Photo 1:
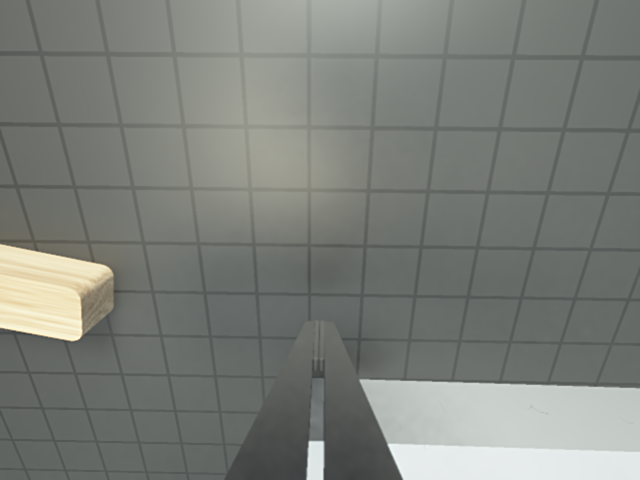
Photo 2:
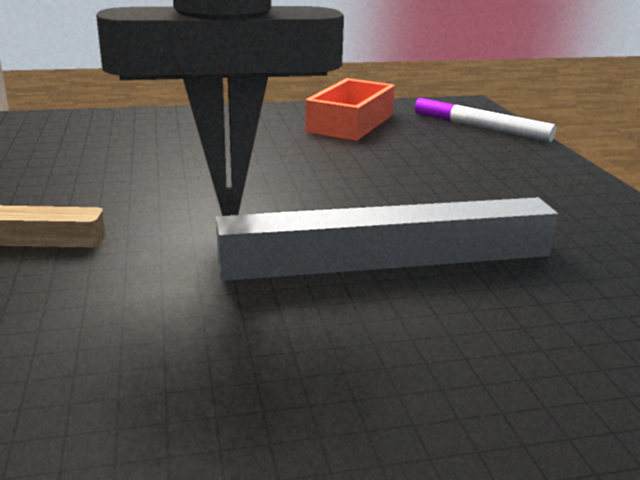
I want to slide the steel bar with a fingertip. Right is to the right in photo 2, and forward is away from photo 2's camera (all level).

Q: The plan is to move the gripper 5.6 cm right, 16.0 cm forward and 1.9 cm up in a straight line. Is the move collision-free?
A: Yes
